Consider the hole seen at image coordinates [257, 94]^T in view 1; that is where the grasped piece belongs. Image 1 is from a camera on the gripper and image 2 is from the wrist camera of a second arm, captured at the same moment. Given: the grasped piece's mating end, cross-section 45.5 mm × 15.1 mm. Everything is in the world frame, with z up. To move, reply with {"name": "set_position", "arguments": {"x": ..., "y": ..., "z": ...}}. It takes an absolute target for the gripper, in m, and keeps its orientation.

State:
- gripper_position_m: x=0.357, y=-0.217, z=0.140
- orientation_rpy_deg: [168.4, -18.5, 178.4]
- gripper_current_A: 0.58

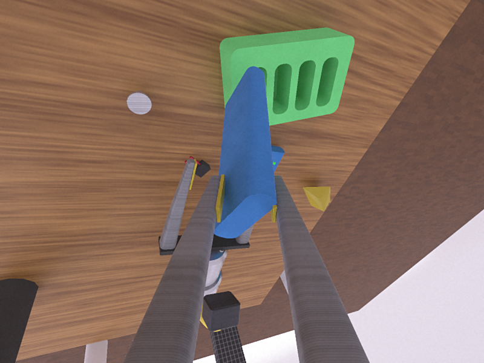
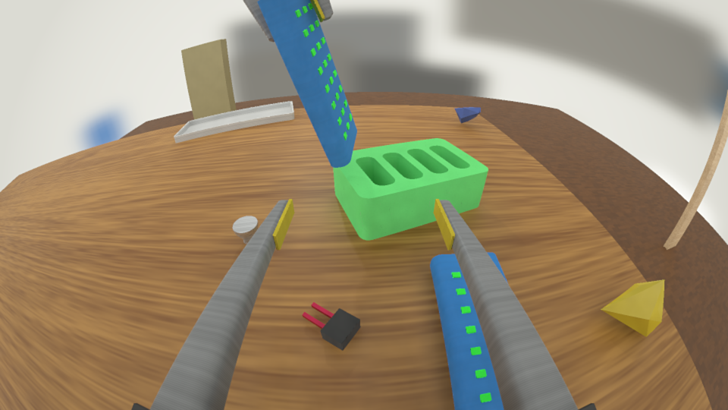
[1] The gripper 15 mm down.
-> {"name": "set_position", "arguments": {"x": 0.357, "y": -0.217, "z": 0.125}}
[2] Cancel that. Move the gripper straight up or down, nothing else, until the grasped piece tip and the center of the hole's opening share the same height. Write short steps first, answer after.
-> Now at x=0.357, y=-0.217, z=0.140
Move by x=0.000, y=0.000, z=-0.018
x: 0.357 + 0.000 = 0.357
y: -0.217 + 0.000 = -0.217
z: 0.140 - 0.018 = 0.122
=> {"name": "set_position", "arguments": {"x": 0.357, "y": -0.217, "z": 0.122}}
